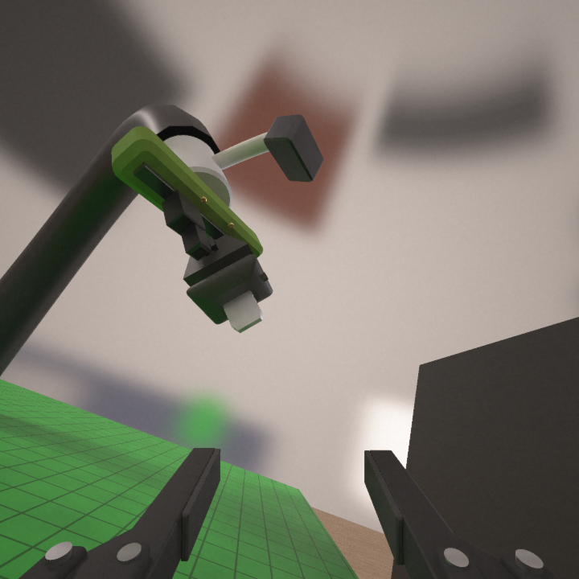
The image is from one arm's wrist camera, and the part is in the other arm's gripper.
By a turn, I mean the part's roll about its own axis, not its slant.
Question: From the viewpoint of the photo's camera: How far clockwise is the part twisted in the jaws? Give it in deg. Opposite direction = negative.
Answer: 16

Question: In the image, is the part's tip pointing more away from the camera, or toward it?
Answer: toward

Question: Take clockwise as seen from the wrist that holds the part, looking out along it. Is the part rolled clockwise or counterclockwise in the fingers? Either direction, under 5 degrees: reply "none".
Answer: counterclockwise
